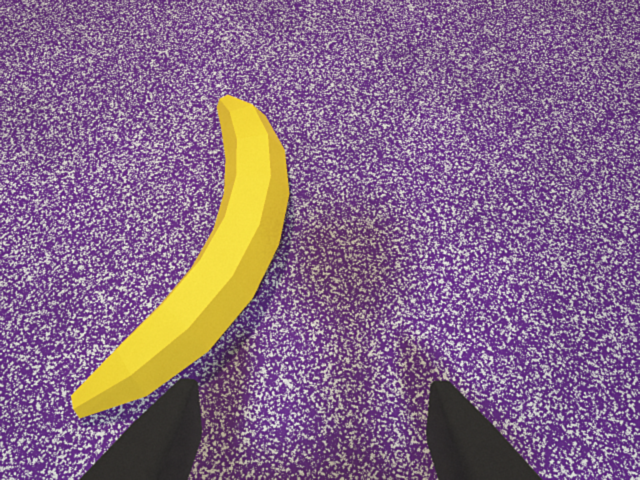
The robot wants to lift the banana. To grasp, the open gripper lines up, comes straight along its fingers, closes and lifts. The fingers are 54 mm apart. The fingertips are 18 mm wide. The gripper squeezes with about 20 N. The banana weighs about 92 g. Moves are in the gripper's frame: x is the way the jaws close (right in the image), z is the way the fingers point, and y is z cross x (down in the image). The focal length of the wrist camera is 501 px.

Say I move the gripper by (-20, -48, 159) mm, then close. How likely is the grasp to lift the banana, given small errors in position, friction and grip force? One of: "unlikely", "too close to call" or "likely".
too close to call

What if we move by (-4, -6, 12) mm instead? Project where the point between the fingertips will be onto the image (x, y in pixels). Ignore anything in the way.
(297, 357)

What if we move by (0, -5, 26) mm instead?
(315, 334)
